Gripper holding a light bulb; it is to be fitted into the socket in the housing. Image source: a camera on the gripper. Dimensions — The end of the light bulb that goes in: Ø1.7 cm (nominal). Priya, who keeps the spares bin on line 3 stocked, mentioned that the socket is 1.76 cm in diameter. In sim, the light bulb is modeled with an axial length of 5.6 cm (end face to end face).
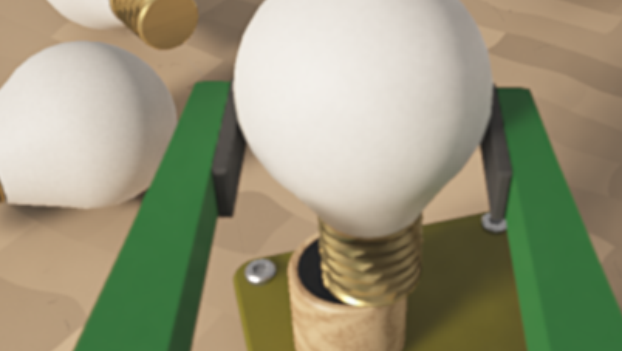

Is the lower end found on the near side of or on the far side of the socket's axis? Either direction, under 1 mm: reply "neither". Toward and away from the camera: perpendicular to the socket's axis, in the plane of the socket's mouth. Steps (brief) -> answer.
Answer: Lower end at (372, 272), socket at (348, 265)
Gap along the axis ≈ 0.4 mm
Pushed straight in, it lands at (372, 273)
Its miss has a component of 8.6 px to the near side
Scale that way ≈ 4.36 px/mm
Offset = 8.6 / 4.36 = 2.0 mm
Answer: near side
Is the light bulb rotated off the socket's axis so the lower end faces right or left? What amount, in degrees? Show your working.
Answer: Lower end at (372, 272)
50 mm back along its center line: (362, 12)
If it were straight, that would be at (373, 12)
The difference has a component of 11.7 px left
At about 7.69 px/mm, that's 11.7 / 7.69 = 1.5 mm
Its upper end leans asin(1.5 / 50) = 2° that way, so its lower end points right
Answer: 2° right
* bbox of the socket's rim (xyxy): [296, 229, 399, 305]
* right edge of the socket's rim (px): (399, 264)
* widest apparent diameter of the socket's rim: 103 px
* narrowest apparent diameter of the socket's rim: 75 px
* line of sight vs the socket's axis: 43°
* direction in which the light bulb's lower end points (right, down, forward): [-0.02, 0.76, 0.65]
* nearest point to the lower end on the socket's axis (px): (348, 264)
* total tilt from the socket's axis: 2°
